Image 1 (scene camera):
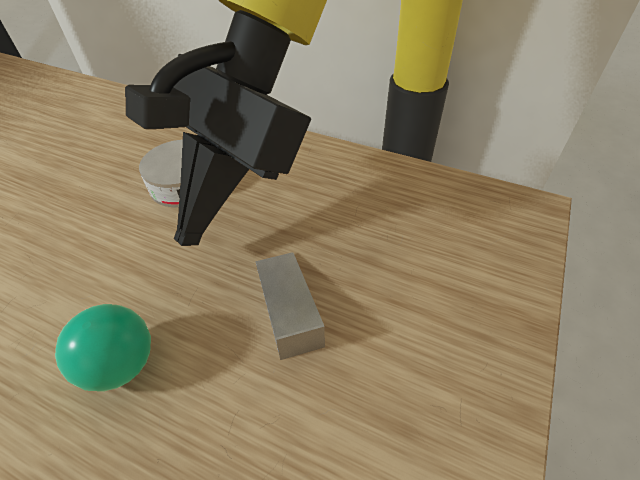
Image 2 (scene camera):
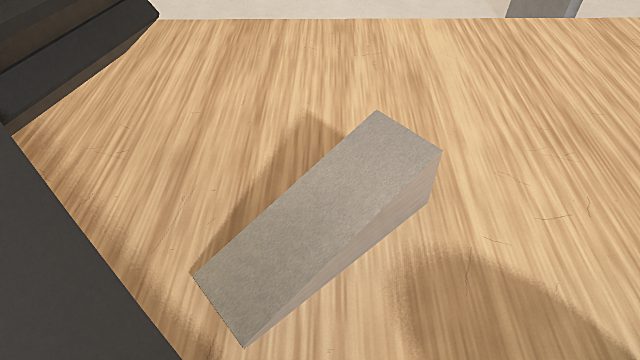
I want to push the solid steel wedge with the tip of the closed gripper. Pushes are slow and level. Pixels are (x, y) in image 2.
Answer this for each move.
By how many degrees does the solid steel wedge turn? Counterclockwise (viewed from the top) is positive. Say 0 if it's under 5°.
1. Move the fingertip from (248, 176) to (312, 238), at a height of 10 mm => 32
